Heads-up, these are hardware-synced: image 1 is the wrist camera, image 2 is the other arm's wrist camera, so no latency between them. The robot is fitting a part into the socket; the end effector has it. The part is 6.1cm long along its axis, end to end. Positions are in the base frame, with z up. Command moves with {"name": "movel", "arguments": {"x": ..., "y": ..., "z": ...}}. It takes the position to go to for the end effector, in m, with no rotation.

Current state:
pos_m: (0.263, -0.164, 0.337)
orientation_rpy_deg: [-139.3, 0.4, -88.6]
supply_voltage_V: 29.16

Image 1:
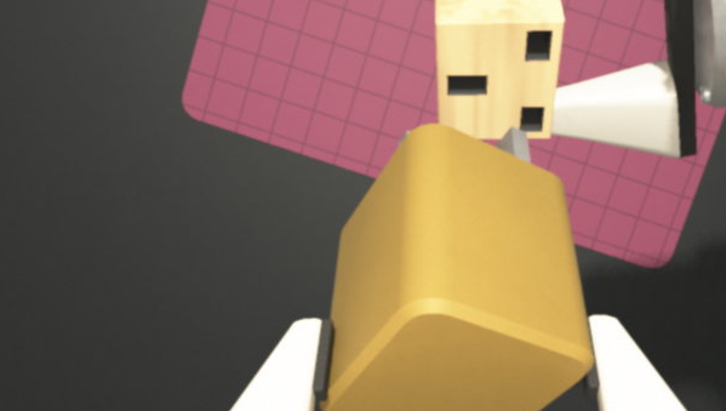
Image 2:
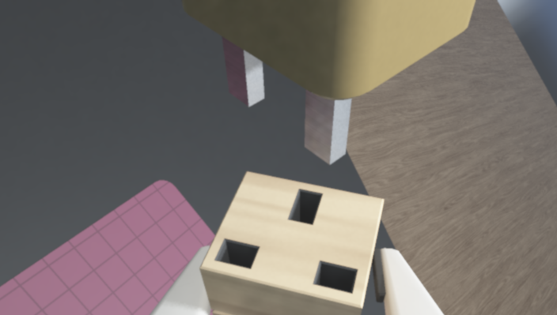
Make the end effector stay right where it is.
{"name": "movel", "arguments": {"x": 0.263, "y": -0.164, "z": 0.337}}
